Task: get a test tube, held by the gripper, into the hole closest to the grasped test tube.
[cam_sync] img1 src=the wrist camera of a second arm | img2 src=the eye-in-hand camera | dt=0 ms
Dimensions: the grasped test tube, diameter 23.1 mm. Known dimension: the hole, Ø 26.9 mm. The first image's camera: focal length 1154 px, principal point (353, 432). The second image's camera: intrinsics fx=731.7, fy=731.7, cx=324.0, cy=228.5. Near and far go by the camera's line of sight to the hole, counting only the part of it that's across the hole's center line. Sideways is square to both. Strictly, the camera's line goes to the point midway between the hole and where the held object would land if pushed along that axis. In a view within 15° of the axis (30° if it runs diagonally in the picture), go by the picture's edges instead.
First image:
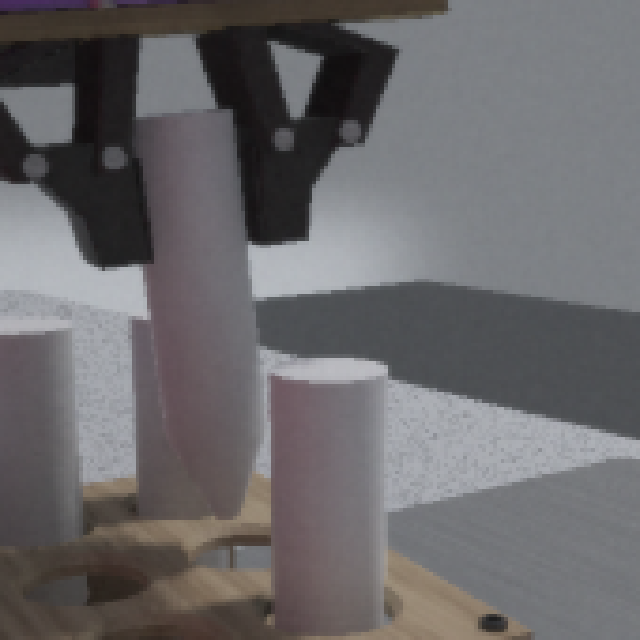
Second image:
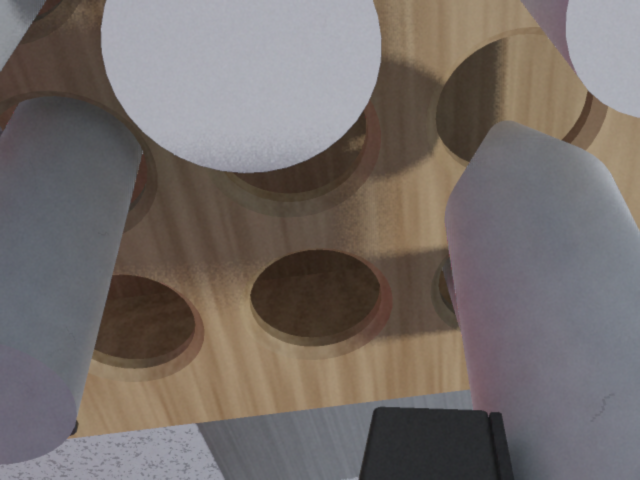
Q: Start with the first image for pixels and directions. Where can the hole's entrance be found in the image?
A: (246, 546)
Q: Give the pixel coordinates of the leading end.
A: (227, 515)
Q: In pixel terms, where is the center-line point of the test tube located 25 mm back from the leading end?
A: (214, 411)
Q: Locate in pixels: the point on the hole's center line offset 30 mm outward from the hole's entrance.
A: (244, 421)
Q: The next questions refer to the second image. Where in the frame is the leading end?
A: (505, 136)
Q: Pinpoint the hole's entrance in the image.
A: (517, 114)
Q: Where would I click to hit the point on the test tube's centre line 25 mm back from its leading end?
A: (535, 233)
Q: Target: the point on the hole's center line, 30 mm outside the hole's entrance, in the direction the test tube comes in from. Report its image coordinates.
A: (577, 222)
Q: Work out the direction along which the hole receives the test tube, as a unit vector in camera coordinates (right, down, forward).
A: [-0.07, -0.61, 0.79]
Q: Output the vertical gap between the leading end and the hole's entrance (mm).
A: 8.0
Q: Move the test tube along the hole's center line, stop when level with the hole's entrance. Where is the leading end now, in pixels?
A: (493, 111)
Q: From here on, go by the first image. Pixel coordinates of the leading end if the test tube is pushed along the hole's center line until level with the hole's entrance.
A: (228, 547)
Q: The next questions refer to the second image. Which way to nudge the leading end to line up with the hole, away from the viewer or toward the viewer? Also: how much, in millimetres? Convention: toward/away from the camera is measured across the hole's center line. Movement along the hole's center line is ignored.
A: 2.8 mm away
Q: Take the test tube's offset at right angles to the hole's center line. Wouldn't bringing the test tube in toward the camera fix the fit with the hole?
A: No
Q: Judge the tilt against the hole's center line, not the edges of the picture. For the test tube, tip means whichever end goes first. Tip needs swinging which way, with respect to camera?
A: Toward the camera.
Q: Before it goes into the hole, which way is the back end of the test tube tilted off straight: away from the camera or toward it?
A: The back end is tilted 3.1° toward the camera.
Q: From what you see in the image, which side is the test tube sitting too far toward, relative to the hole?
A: The left
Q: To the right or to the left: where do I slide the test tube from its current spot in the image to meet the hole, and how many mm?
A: To the right, 3.2 mm
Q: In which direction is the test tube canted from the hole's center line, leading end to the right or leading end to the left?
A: Right
